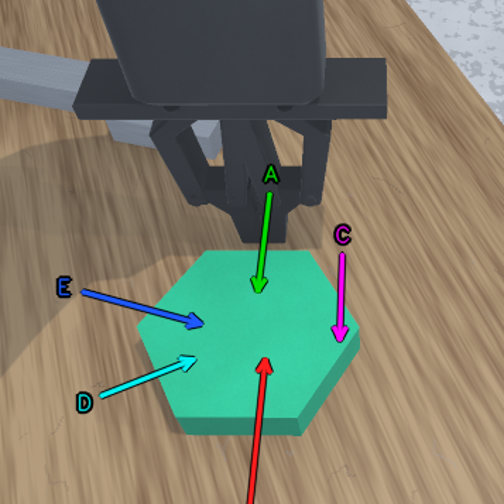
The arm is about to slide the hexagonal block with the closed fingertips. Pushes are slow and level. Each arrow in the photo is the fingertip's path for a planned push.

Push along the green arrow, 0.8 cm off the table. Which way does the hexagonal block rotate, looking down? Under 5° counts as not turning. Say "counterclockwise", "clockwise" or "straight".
straight

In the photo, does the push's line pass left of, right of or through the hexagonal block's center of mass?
Through it

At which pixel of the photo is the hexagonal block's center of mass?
[251, 337]

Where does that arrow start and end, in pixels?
From [269, 193] to [257, 290]
